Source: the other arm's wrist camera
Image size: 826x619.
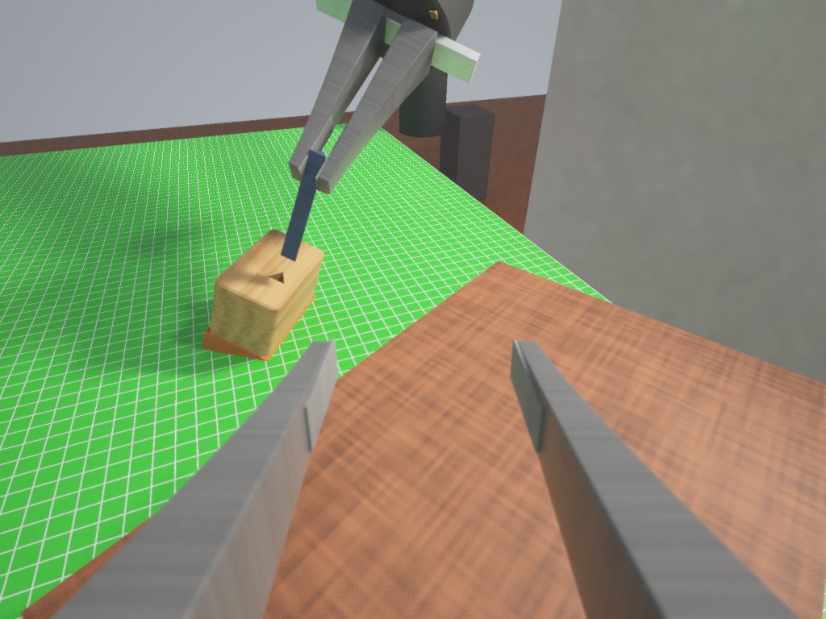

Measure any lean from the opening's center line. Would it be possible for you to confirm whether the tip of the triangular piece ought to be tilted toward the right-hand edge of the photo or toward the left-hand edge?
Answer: It ought to be tilted toward the right-hand edge.

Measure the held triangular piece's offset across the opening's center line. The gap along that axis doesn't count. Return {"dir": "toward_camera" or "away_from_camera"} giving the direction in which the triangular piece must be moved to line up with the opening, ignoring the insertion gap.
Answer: {"dir": "away_from_camera"}

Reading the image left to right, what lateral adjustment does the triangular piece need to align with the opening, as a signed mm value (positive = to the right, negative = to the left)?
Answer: -3 mm

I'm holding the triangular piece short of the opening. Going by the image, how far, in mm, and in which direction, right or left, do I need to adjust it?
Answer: 3 mm, left

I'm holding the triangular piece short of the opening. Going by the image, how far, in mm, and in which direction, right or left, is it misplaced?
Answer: 3 mm, right

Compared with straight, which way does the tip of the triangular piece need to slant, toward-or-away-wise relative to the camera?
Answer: Away from the camera
